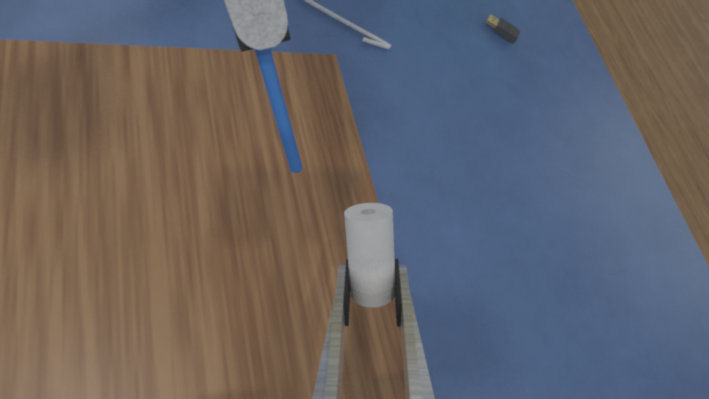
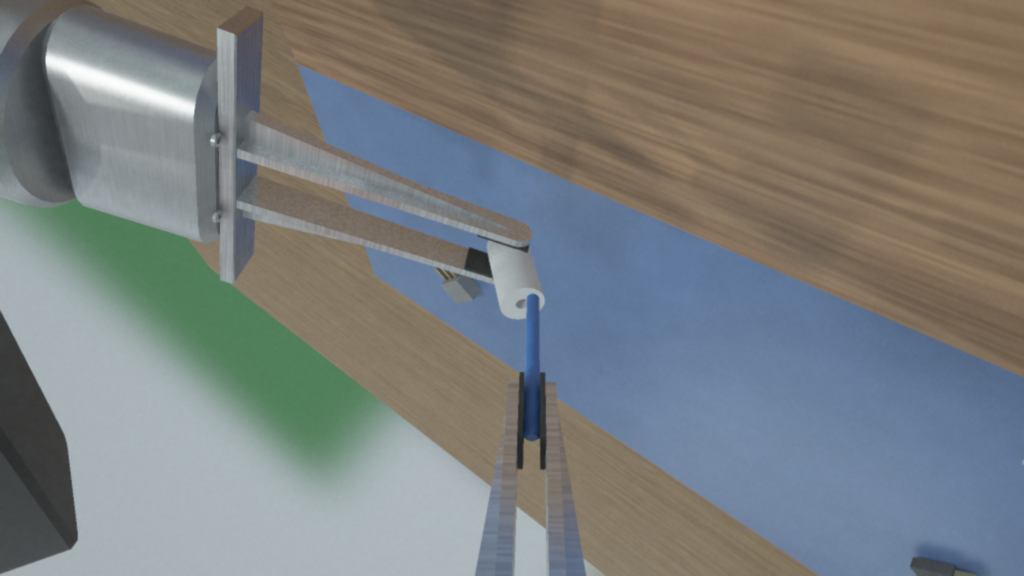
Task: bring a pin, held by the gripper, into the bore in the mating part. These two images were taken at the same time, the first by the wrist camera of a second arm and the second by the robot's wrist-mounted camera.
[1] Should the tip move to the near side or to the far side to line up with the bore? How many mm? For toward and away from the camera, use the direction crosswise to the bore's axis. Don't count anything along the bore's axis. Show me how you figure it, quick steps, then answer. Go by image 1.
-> Image 1: tip at (297, 170), bore at (368, 211)
Image 2: tip at (532, 297), bore at (522, 304)
Let g be the gap along the axis, d the offset away from image 1's camera, and s the offset to the right in image 1
s ≈ -22.1 mm
In image 1 it looks 14.1 mm out along the axis: 0.92 g + 0.38 d + 0.03 s = 14.1
In image 2 it looks 3.8 mm across the axis (right is positive): 0.92 d - 0.39 s = 3.8
Solving: g = 18.2 mm, d = -5.2 mm
=> 5.2 mm to the far side
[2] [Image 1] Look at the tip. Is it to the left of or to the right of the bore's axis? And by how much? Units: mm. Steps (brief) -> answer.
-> Tip at (297, 170), bore at (368, 211)
Gap along the axis ≈ 18.3 mm
Pushed straight in, it lands at (303, 223)
Its miss has a component of 65.5 px left
Scale that way ≈ 2.96 px/mm
Offset = 65.5 / 2.96 = 22.1 mm
=> 22.1 mm left
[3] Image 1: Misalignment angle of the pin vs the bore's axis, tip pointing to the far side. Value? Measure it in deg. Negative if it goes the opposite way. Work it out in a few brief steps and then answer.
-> If it were straight, the pin would be seen about 74° from end-on
It's seen about 61° from end-on
Its tail end leans 74 - 61 = 13° to the near side, so its tip points to the far side
=> 13
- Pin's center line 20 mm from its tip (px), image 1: (280, 111)
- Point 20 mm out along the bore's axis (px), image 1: (364, 155)
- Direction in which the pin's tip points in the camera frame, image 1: [0.16, 0.81, 0.57]
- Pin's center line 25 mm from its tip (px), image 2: (532, 351)
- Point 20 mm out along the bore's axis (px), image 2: (533, 346)
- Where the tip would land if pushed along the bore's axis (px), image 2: (522, 258)
